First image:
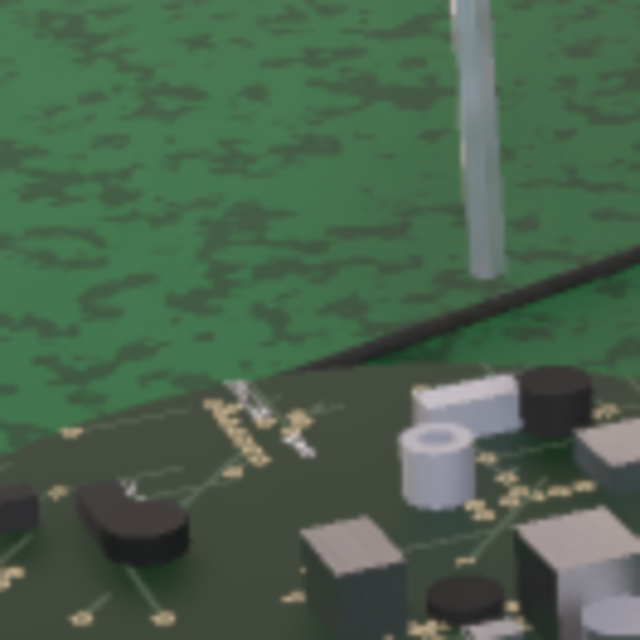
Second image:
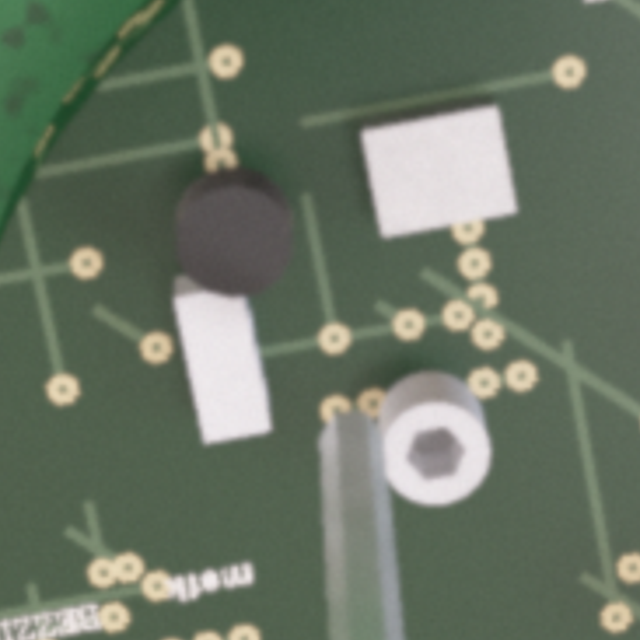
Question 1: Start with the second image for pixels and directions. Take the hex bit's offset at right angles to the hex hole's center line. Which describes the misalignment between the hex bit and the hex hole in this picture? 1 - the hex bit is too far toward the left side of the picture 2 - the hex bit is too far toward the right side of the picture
1

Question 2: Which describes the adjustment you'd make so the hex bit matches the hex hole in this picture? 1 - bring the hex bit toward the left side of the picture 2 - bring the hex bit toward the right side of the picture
2

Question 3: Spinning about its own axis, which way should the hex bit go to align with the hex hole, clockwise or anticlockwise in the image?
It should go anticlockwise.

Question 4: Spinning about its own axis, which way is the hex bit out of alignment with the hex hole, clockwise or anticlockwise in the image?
It's out clockwise.

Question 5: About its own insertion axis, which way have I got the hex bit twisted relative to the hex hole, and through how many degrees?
Clockwise, through 9 degrees.

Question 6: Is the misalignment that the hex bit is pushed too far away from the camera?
No

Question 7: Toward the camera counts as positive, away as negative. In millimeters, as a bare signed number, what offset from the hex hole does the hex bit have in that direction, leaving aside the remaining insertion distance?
6.8
